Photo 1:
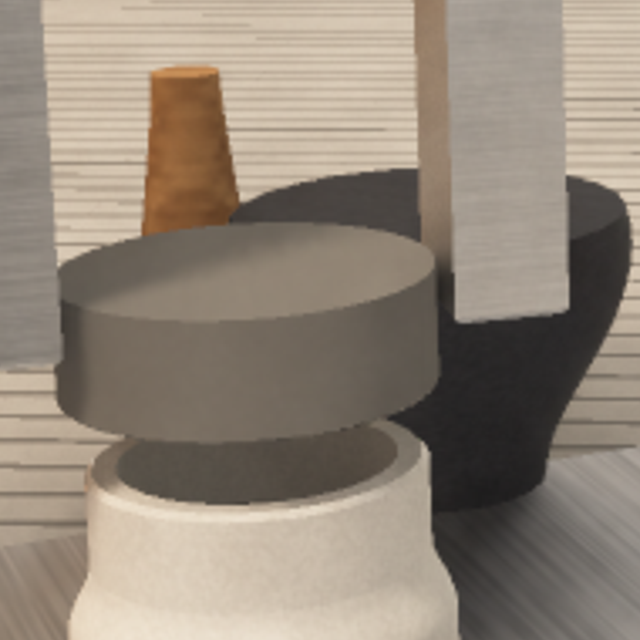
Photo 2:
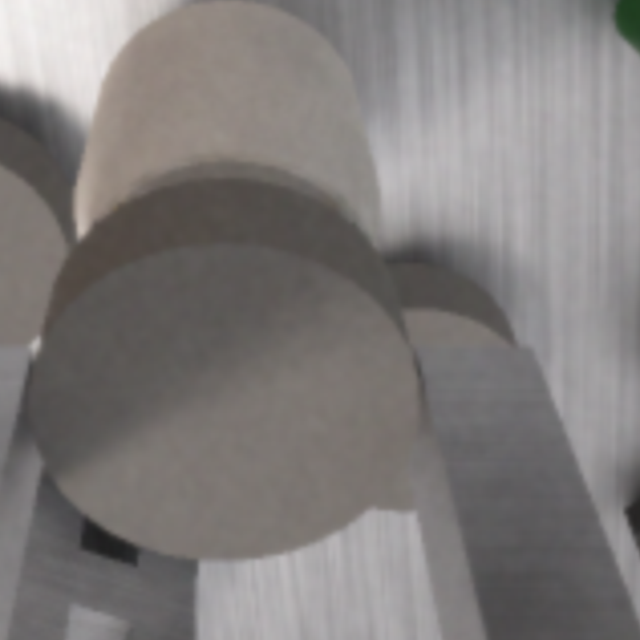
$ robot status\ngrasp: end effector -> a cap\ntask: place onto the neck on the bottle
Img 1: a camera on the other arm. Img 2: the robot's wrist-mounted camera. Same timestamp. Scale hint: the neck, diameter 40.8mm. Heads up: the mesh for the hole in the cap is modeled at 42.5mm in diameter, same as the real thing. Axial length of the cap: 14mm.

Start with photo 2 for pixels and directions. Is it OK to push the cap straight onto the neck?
Yes. It's lined up and straight, so slide it straight on.
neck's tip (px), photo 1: (257, 457)
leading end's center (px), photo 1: (249, 384)
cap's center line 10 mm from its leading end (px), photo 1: (245, 303)
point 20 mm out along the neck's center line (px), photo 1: (250, 295)
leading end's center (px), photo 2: (224, 332)
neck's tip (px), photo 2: (228, 289)
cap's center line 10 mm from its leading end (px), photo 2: (224, 386)
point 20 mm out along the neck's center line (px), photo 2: (229, 391)
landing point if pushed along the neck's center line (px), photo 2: (224, 288)
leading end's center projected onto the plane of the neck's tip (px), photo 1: (253, 457)
